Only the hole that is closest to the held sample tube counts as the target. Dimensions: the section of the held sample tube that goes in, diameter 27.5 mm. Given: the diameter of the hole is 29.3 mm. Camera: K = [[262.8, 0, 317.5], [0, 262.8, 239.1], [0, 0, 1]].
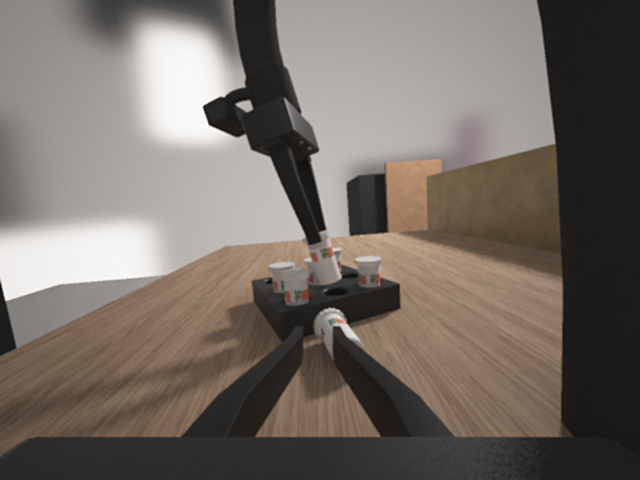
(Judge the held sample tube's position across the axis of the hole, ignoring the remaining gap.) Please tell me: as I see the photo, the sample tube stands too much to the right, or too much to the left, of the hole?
Too much to the left
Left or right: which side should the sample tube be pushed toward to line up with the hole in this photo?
right
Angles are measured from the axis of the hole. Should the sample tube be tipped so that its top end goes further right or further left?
right
